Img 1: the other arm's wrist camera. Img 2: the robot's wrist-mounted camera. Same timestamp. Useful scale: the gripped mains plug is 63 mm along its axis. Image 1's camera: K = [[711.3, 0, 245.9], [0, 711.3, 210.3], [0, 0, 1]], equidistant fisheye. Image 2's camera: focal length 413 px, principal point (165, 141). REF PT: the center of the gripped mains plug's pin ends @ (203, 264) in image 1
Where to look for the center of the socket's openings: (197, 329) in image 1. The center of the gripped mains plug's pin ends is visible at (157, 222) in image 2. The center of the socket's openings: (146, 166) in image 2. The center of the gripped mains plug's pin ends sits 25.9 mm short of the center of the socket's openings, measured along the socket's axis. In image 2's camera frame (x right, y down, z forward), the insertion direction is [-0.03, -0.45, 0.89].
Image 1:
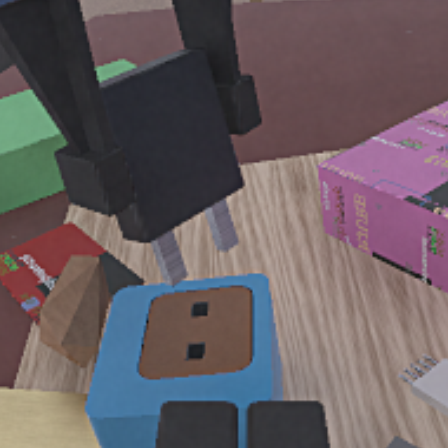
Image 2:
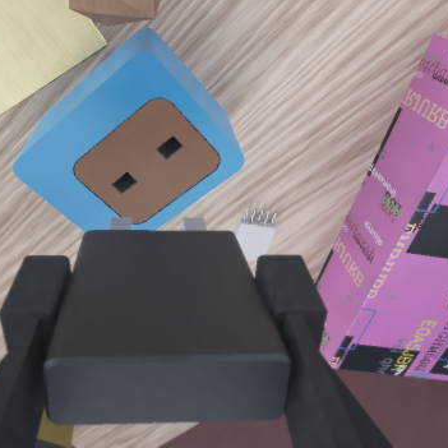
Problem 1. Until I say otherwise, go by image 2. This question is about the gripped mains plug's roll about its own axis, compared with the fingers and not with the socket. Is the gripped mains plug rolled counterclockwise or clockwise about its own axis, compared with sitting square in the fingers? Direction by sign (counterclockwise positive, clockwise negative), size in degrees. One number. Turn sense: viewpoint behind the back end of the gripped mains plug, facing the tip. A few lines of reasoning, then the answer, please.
Across its tip, its midline runs from (111, 222) to (202, 222)
Square in the fingers, that would run from (111, 223) to (202, 221)
So it's rolled about 2° clockwise
Answer: -2

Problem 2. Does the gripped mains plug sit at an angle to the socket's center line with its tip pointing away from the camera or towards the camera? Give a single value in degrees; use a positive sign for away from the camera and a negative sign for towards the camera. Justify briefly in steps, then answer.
If it were straight, the gripped mains plug would be seen about 38° from end-on
It's seen about 26° from end-on
Its back end leans 38 - 26 = 12° towards the camera, so its tip points away from the camera
Answer: +12

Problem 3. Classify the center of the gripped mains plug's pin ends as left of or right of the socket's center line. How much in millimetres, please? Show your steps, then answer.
Tip at (157, 222), socket at (146, 166)
Gap along the axis ≈ 25.9 mm
Pushed straight in, it lands at (156, 178)
Its miss has a component of 10.3 px right
Scale that way ≈ 2.75 px/mm
Offset = 10.3 / 2.75 = 3.7 mm
Answer: 3.7 mm right

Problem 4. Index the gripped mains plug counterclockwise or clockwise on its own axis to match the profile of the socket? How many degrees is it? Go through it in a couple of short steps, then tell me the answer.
Across its tip, its midline runs from (111, 222) to (202, 222)
Matched to the socket, that would run from (124, 250) to (191, 193)
So it's rolled about 43° clockwise
Answer: 43 degrees counterclockwise

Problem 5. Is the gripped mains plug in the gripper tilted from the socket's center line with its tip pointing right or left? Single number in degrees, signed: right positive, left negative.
-1

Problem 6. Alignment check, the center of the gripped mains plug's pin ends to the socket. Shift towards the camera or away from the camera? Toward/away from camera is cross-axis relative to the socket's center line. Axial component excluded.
Towards

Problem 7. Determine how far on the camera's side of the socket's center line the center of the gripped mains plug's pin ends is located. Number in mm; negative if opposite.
-5.4
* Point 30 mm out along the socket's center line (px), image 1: (180, 253)
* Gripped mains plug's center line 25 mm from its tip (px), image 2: (160, 267)
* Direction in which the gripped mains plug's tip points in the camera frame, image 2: [-0.05, -0.26, 0.96]
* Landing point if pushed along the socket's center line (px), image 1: (217, 328)

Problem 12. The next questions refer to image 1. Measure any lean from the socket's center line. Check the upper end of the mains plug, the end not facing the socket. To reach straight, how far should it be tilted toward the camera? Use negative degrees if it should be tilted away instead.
10°

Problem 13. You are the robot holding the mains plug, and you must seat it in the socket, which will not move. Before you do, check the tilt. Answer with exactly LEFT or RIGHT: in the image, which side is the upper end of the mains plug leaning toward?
LEFT

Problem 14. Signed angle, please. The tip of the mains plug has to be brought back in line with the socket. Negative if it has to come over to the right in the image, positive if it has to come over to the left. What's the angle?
6°
